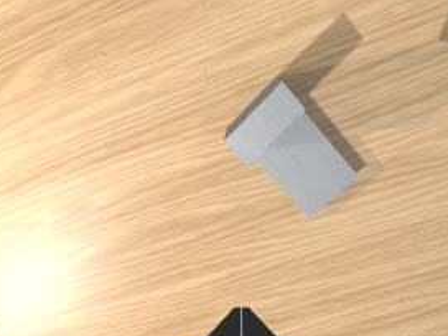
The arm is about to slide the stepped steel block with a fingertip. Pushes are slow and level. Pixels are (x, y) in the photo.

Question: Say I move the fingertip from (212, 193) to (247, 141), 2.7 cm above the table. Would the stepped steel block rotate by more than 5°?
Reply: Yes
